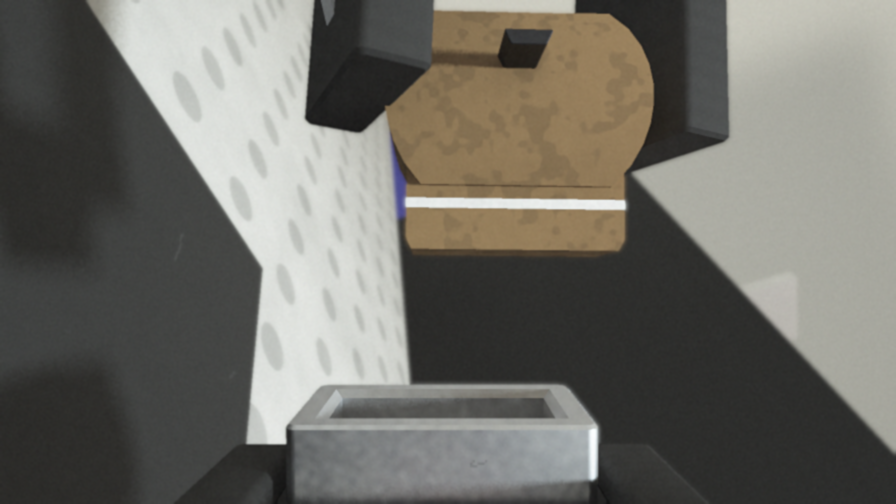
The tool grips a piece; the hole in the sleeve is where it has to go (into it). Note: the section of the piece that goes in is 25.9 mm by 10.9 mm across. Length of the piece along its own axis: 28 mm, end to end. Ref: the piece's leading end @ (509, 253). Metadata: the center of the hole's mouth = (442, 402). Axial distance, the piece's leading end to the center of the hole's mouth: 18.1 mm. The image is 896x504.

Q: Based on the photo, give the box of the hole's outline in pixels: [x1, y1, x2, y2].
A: [325, 390, 559, 416]

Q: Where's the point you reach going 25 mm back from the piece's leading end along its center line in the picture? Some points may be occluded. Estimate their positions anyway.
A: (509, 60)

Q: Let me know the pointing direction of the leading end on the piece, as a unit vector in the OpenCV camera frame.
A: [-0.01, 1.00, -0.08]

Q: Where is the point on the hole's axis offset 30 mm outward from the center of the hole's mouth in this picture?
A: (442, 154)

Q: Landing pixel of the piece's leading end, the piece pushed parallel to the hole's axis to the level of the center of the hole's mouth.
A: (509, 395)

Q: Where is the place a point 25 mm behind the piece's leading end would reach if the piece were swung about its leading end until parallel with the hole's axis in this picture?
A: (510, 52)

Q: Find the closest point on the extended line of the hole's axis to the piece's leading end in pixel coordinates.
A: (442, 253)

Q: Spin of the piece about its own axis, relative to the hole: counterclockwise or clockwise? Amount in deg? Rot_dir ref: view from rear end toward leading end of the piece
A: Counterclockwise, 2°

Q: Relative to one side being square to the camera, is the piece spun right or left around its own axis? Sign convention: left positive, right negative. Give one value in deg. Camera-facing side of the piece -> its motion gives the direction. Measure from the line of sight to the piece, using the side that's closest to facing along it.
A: -7

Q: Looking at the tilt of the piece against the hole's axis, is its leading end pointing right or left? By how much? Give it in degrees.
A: 0°

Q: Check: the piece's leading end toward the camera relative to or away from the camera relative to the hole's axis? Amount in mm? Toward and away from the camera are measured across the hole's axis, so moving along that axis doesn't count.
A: Away, 4 mm

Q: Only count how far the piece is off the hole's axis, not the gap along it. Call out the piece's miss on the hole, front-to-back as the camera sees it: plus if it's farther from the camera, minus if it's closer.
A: +4 mm

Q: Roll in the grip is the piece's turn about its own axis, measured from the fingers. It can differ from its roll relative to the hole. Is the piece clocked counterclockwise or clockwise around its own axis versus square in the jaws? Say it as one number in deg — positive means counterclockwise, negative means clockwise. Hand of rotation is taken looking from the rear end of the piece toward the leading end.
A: -23

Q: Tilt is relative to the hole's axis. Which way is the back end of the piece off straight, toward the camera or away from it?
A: Away from the camera, by 6°.

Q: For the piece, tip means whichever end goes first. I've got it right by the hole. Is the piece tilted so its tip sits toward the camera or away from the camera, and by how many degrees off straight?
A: Tip toward the camera, 6°

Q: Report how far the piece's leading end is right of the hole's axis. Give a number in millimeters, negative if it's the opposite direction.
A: 8

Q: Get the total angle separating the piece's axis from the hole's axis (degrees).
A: 6°
